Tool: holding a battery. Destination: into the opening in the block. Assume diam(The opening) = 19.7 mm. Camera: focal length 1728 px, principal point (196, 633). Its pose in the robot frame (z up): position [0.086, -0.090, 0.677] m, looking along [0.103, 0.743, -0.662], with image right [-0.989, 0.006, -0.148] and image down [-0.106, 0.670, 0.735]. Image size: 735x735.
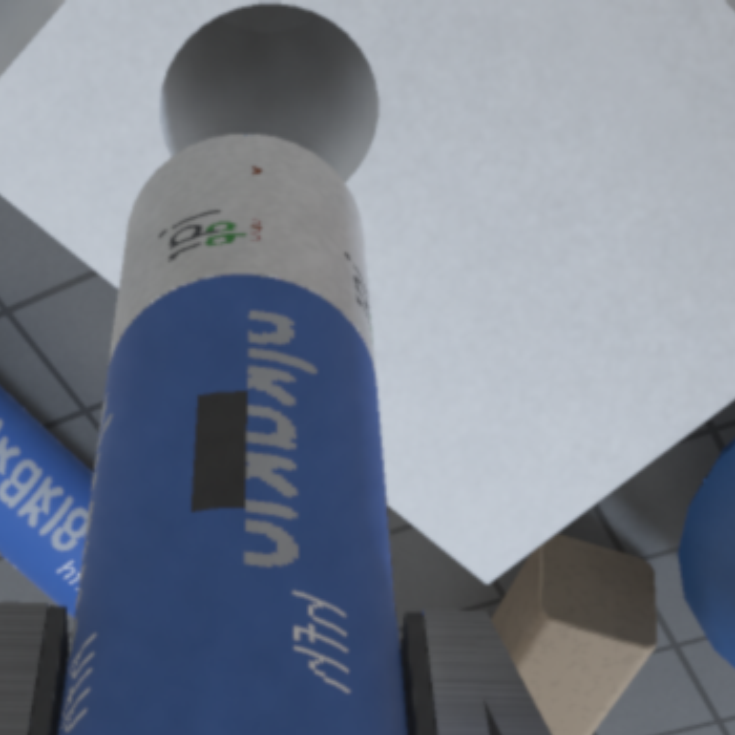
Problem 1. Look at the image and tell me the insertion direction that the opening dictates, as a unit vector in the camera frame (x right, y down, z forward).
[0.03, -0.65, 0.76]
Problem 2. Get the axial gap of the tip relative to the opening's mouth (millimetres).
27.9 mm
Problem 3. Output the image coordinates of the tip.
(244, 244)
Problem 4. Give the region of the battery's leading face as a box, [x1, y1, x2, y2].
[126, 132, 363, 346]
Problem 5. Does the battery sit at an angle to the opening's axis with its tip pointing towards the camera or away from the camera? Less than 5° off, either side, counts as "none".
none
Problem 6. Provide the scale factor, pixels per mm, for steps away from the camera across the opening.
10.7
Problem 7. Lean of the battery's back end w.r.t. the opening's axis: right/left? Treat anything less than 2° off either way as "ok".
ok
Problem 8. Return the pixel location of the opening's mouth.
(268, 112)
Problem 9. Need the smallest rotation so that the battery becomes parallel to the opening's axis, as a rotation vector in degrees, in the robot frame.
[0, 0, 0]
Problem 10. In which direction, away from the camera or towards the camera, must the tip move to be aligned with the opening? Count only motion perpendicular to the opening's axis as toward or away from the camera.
away
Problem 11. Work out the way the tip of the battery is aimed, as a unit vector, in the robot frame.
[0.11, 0.13, -0.98]
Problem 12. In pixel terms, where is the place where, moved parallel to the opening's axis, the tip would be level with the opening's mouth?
(247, 95)
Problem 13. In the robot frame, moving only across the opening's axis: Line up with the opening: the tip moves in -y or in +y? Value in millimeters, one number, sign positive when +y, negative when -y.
1.6
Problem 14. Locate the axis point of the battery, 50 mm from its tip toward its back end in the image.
(234, 678)
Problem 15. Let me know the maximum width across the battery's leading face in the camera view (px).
237 px
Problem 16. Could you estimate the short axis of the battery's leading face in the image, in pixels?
214 px
